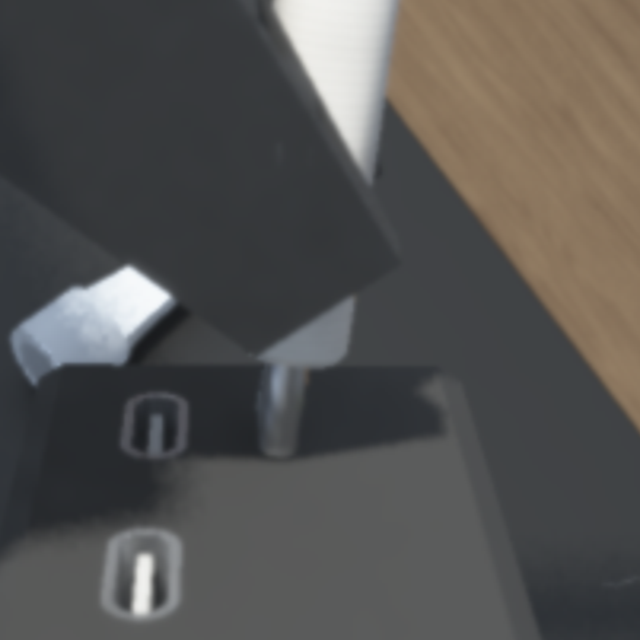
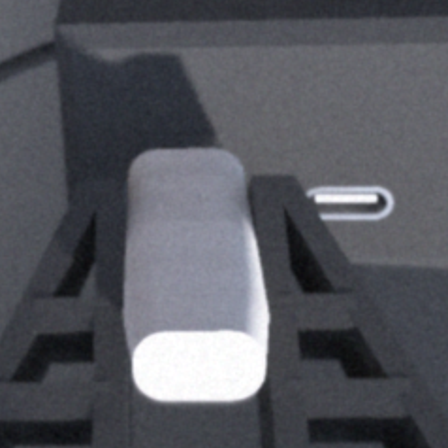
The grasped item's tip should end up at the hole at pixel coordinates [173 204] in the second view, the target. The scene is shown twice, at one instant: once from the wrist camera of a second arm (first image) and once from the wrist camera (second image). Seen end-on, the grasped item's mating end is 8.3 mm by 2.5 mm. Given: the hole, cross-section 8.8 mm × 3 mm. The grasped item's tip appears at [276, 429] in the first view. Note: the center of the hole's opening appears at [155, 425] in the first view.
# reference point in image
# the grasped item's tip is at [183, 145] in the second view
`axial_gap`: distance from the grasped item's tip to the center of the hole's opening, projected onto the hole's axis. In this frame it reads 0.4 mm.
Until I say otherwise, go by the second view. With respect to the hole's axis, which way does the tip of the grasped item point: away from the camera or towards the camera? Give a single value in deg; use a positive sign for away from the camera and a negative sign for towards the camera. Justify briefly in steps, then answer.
If it were straight, the grasped item would be seen about 33° from end-on
It's seen about 27° from end-on
Its rear end leans 33 - 27 = 6° towards the camera, so its tip points away from the camera
Answer: 6

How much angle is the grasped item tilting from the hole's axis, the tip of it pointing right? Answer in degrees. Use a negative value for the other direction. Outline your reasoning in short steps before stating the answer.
Tip at [183, 145]
30 mm back along its center line: [195, 318]
If it were straight, that would be at [185, 351]
The difference has a component of 10.5 px right
At about 12.21 px/mm, that's 10.5 / 12.21 = 0.9 mm
Its rear end leans asin(0.9 / 30) = 2° that way, so its tip points left
Answer: -2

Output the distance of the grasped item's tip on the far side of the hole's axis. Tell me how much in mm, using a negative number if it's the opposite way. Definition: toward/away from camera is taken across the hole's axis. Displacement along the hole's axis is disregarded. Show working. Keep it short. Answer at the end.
The second view: tip at [183, 145], hole at [173, 204]
The first view: tip at [276, 429], hole at [155, 425]
Let g be the gap along the axis, d the offset away from the second view's camera, and s the offset to the right in the second view
s ≈ 1.2 mm
In the second view it looks -6.1 mm out along the axis: 0.59 g + 0.81 d - 0.01 s = -6.1
In the first view it looks -0.3 mm out along the axis: 0.91 g + 0.03 d - 0.42 s = -0.3
Solving: g = 0.5 mm, d = -7.9 mm
Answer: -7.9

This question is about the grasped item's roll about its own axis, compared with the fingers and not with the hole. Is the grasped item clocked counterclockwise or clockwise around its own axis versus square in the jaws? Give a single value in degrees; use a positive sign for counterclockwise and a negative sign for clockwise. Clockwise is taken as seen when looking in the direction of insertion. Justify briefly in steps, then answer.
Across its tip, its midline runs from [146, 146] to [221, 144]
Square in the fingers, that would run from [146, 146] to [221, 144]
So it's rolled about 0°
Answer: 0

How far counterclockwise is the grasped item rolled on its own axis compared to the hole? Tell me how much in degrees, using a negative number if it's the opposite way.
0

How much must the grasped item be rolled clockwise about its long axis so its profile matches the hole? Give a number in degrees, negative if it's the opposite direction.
0
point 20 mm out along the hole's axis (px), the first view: [154, 129]
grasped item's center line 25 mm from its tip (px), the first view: [327, 56]
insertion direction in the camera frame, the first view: [0.00, 0.96, 0.28]
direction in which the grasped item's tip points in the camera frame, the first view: [-0.11, 0.94, 0.31]
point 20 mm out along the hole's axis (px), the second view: [171, 335]
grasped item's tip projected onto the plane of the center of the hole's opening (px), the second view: [183, 143]
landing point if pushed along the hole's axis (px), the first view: [276, 435]

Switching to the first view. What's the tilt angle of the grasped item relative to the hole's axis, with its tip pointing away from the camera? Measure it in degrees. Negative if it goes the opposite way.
2

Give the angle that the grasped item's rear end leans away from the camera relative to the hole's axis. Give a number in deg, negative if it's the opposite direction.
-2
